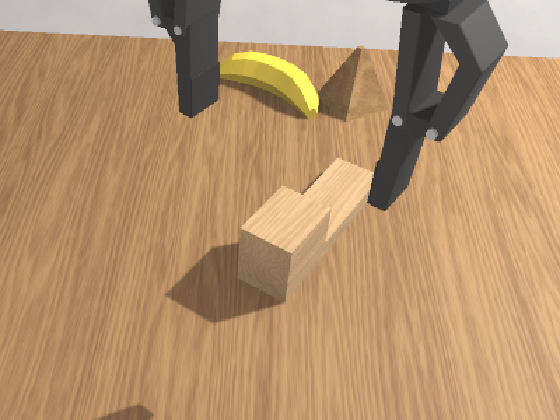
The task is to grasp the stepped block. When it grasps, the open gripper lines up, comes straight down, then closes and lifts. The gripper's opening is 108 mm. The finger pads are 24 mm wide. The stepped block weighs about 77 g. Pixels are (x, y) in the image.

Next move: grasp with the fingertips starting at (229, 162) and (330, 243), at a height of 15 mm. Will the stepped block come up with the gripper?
No.
